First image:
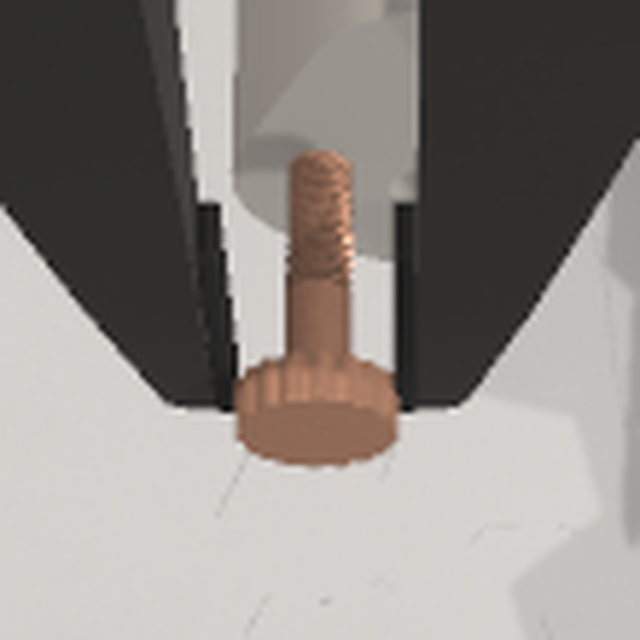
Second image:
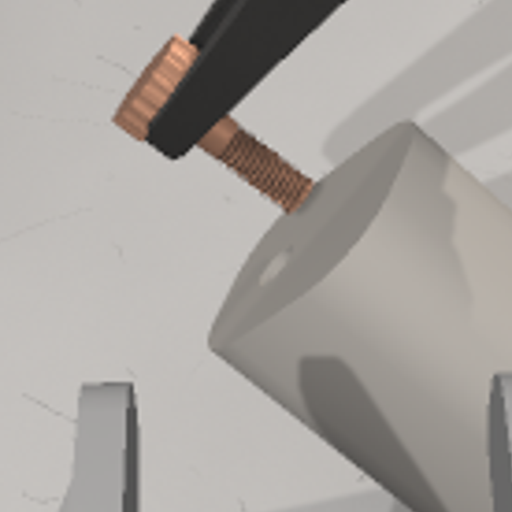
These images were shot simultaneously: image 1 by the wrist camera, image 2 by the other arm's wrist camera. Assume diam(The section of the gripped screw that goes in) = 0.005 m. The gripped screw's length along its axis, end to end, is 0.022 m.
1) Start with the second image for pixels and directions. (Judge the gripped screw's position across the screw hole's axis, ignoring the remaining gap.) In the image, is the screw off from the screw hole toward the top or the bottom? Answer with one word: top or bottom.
top
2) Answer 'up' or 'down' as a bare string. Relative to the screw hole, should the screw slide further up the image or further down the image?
down
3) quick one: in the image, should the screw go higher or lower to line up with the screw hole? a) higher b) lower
b
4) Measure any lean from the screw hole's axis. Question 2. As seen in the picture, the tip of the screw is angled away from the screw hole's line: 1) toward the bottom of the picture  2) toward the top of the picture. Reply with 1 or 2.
2
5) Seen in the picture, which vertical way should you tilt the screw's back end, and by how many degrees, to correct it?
Up, 3°
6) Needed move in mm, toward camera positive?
6 mm
